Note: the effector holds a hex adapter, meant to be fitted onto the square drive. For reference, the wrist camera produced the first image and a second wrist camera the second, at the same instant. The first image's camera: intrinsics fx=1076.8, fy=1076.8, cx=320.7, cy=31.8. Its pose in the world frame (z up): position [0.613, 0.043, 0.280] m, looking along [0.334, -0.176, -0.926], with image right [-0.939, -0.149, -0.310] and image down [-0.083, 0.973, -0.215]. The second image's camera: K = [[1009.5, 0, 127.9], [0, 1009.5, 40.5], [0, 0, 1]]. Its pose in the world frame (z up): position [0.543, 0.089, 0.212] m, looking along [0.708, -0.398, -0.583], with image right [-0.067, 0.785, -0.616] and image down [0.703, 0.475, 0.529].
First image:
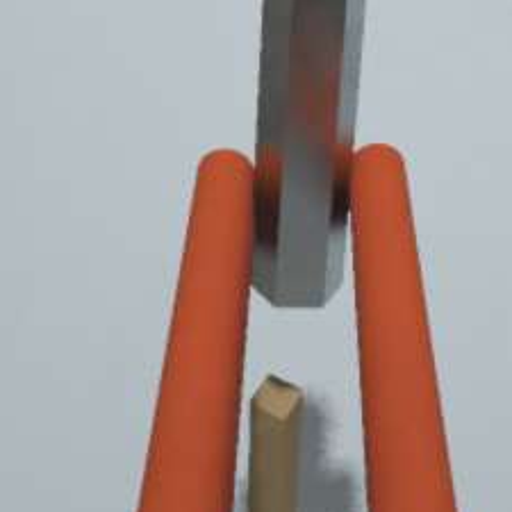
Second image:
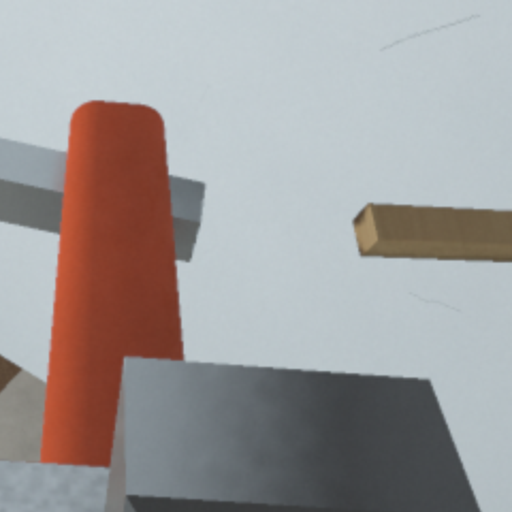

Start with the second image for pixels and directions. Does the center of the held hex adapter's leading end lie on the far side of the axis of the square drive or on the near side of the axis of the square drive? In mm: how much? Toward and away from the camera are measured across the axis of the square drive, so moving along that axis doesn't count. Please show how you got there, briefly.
The second image: leading end at (195, 222), square drive at (364, 229)
The first image: leading end at (295, 285), square drive at (276, 396)
Let g be the gap along the axis, d the offset away from the second image's camera, and s the offset downward in the second image
s ≈ 0.0 mm
In the second image it looks 23.5 mm out along the axis: 0.89 g + 0.46 d = 23.5
In the first image it looks 2.1 mm across the axis (right is positive): -0.58 d - 0.81 s = 2.1
Solving: g = 28.3 mm, d = -3.6 mm
=> near side, 3.6 mm
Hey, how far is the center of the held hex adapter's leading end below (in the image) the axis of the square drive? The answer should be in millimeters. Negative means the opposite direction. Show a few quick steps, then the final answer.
Leading end at (195, 222), square drive at (364, 229)
Gap along the axis ≈ 28.5 mm
Pushed straight on, it lands at (376, 230)
Its miss has a component of 0.3 px toward the bottom of the picture
Scale that way ≈ 6.7 px/mm
Offset = 0.3 / 6.7 = 0.0 mm
=> 0.0
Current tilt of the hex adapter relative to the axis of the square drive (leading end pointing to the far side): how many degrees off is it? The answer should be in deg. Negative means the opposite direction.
-12
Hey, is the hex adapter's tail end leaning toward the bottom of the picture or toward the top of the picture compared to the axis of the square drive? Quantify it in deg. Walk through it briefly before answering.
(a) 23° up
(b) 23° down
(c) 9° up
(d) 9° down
Leading end at (195, 222)
20 mm back along its center line: (59, 192)
If it were straight, that would be at (58, 216)
The difference has a component of 23.9 px toward the top of the picture
At about 7.21 px/mm, that's 23.9 / 7.21 = 3.3 mm
Its tail end leans asin(3.3 / 20) = 9° that way, so its leading end points toward the bottom of the picture
=> c
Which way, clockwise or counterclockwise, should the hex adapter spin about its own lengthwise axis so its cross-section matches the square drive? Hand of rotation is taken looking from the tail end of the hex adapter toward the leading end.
clockwise
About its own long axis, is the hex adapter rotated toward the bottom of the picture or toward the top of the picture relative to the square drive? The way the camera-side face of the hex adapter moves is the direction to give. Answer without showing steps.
up
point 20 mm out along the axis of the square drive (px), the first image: (279, 309)
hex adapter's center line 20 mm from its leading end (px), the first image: (304, 155)
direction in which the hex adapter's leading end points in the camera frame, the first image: [-0.07, 0.94, 0.34]
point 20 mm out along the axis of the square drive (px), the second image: (242, 224)
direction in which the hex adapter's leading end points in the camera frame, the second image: [0.98, 0.22, 0.01]
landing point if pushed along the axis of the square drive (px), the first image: (289, 413)
